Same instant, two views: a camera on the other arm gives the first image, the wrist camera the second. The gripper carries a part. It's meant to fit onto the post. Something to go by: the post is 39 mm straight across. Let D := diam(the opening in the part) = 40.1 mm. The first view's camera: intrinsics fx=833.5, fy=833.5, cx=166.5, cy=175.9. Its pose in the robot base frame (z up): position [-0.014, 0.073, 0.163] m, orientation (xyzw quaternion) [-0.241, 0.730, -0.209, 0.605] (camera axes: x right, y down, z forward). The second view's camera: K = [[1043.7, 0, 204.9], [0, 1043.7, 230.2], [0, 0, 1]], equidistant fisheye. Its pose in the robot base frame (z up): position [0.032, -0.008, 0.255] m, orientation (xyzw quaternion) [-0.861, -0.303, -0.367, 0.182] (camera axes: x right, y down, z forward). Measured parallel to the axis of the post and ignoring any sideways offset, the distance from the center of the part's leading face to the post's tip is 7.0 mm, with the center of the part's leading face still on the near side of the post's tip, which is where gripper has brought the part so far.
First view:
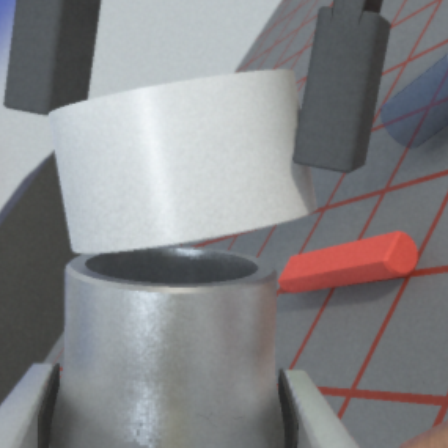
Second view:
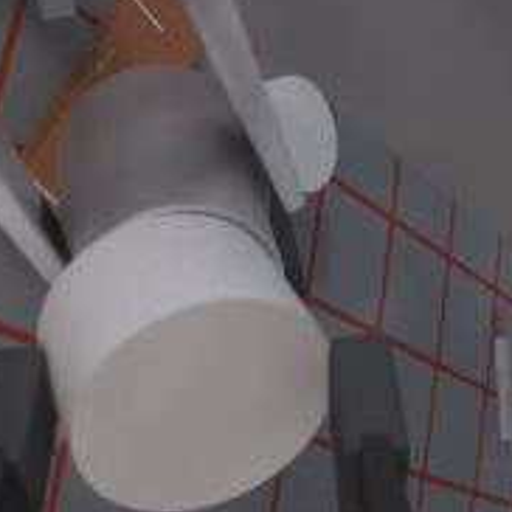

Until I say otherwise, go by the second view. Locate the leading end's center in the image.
(160,322)
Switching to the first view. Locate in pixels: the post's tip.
(171,264)
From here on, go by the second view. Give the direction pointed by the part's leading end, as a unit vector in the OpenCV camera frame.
[-0.33, -0.52, 0.79]
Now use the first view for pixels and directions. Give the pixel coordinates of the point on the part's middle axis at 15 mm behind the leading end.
(180,147)
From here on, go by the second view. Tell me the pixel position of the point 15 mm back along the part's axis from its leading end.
(187,375)
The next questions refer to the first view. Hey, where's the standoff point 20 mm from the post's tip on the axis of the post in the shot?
(174,156)
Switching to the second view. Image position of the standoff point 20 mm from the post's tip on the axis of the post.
(194,369)
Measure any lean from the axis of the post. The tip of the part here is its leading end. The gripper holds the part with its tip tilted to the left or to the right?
The tip is tilted to the left.
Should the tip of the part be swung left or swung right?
It should be swung right.
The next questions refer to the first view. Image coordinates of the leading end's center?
(194,229)
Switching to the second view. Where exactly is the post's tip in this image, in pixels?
(181,297)
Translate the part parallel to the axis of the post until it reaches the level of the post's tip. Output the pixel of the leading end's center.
(156,298)
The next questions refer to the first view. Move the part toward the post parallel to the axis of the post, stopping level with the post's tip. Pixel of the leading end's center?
(193,266)
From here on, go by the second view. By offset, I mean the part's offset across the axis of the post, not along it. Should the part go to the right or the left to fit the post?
It should go to the right.
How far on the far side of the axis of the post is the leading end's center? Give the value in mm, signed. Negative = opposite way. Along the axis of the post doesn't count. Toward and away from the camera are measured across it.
-0.7
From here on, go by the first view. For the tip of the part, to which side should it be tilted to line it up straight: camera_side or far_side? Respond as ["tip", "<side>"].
["tip", "far_side"]
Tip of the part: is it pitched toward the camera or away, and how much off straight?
Toward, 4.3°
